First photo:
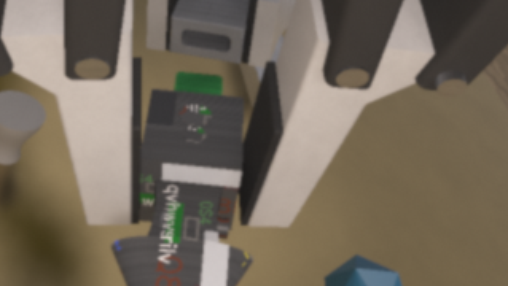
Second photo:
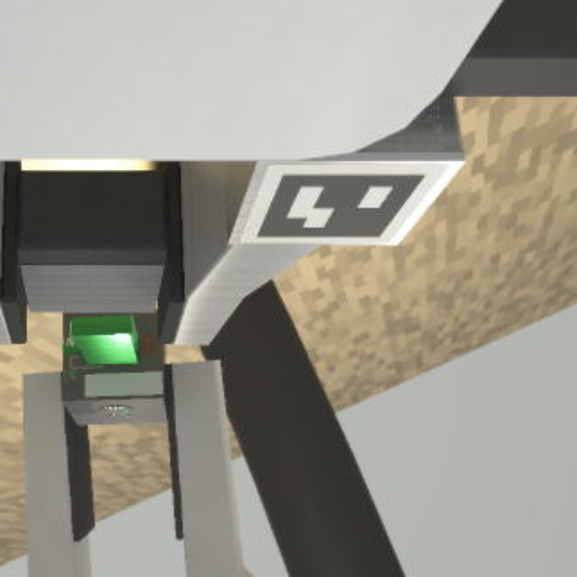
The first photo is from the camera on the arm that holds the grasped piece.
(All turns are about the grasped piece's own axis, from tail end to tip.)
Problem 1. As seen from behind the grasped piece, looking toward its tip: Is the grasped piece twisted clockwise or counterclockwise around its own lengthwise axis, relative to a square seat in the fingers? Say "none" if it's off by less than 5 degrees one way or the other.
none
